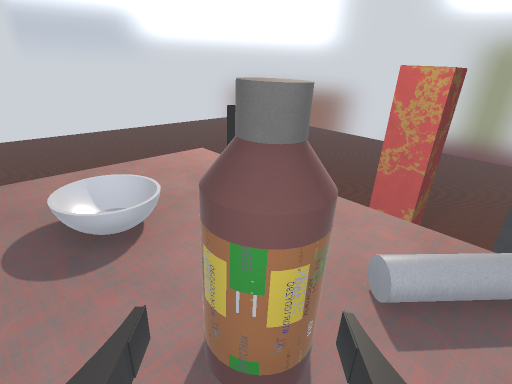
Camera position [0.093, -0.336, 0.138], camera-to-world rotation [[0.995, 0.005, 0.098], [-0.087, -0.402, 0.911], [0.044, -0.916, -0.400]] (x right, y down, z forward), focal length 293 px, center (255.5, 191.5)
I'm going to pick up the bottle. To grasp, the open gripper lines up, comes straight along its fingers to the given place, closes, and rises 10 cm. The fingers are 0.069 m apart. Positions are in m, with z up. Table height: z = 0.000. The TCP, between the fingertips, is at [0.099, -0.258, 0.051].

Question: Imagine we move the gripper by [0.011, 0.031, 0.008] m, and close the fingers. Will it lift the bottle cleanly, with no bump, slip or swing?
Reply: Yes.

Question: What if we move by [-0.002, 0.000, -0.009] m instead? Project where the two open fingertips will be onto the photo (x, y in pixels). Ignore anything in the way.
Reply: [146, 339] and [330, 344]

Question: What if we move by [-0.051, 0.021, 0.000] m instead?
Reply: [30, 285] and [200, 291]

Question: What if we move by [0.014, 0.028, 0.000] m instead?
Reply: [194, 271] and [346, 276]

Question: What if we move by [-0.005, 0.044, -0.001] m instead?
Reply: [160, 251] and [298, 255]

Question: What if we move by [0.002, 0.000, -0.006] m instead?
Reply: [155, 334] and [341, 339]

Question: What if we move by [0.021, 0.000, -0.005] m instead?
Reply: [208, 329] and [391, 334]

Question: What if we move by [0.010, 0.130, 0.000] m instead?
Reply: [203, 184] and [292, 188]
